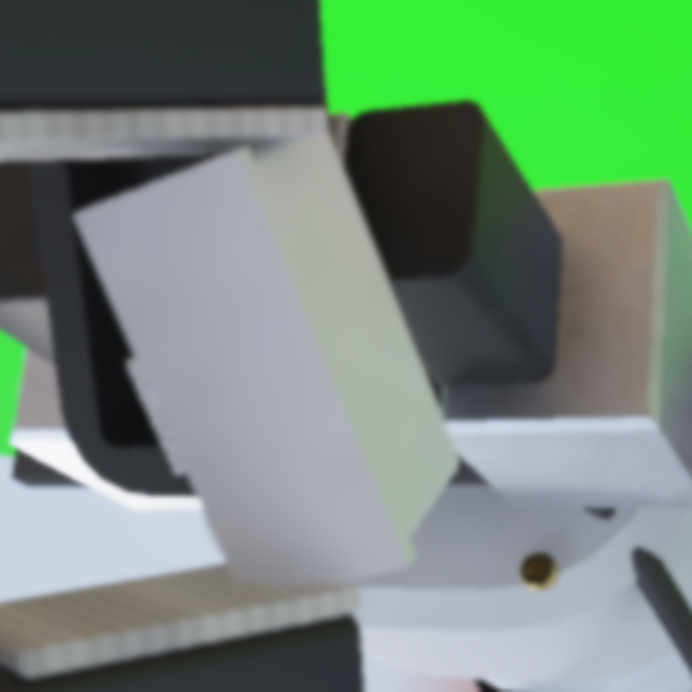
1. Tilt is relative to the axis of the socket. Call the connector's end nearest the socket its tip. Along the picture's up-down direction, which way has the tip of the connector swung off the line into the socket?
Upward
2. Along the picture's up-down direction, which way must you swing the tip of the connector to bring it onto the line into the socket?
Downward
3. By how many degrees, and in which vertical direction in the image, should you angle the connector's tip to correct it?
8° down
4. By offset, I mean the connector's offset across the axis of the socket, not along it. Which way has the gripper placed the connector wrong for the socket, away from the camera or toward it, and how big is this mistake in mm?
Toward the camera, 16 mm.
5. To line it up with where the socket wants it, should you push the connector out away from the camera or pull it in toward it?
Push out
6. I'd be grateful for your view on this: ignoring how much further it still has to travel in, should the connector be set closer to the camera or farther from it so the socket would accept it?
farther
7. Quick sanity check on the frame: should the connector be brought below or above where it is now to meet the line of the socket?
Above
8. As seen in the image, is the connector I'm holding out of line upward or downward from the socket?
downward
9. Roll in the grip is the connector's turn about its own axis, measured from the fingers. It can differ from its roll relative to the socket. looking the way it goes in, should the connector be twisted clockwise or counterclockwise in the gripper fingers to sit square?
clockwise
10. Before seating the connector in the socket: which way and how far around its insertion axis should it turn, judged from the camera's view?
clockwise 14°
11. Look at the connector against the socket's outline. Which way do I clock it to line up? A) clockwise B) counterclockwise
A
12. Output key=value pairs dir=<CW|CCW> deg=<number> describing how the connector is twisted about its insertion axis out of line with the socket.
dir=CCW deg=14
